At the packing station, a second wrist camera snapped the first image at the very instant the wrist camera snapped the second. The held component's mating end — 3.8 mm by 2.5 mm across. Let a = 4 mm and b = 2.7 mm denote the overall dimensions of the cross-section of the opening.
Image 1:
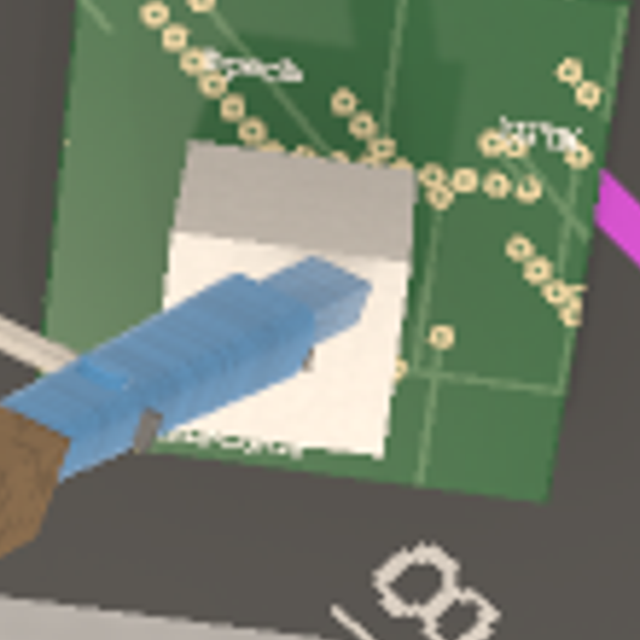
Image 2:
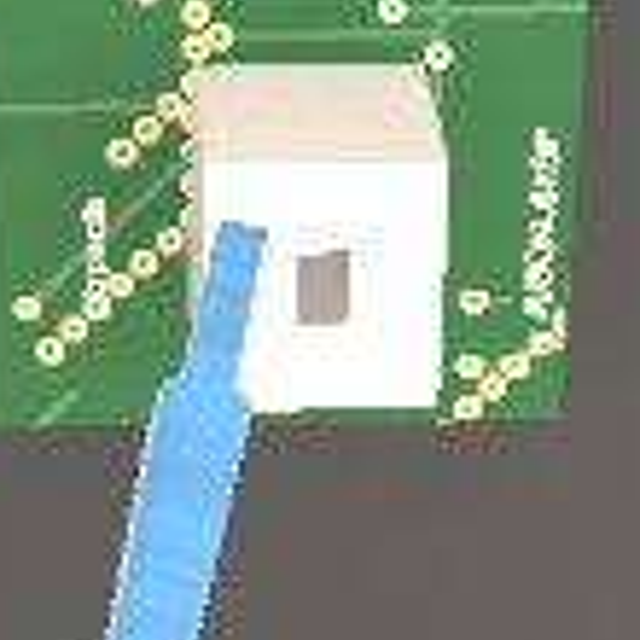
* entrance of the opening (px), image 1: (278, 345)
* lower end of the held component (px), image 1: (336, 288)
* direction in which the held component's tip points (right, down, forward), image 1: [0.29, -0.20, 0.94]
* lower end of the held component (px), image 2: (236, 248)
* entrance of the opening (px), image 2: (323, 288)
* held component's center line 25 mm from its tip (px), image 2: (159, 605)
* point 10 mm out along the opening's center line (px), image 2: (338, 372)
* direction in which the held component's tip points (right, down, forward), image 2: [0.18, -0.75, 0.63]
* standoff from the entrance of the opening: 1 mm
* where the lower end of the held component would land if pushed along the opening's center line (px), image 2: (235, 238)
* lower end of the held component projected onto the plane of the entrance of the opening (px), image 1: (337, 279)
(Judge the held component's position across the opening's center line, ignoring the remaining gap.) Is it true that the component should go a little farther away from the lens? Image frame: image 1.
Yes
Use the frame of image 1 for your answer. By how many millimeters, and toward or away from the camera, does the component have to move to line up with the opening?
4 mm away from the camera.
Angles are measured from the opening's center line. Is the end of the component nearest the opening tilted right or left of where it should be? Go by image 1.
right
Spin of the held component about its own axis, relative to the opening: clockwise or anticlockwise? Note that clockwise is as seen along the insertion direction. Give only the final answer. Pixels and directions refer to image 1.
clockwise
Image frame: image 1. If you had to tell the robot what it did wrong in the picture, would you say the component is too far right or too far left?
I'd say it's too far right.
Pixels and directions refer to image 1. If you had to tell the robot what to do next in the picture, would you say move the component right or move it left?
I'd say move it left.
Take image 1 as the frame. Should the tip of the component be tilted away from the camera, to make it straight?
No
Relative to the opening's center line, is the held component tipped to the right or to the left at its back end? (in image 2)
left
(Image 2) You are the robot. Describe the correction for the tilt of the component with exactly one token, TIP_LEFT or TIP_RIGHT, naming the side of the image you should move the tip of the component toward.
TIP_LEFT
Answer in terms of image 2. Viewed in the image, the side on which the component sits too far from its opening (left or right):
Left
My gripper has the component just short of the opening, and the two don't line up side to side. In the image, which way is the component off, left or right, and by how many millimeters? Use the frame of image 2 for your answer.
Left, 4 mm
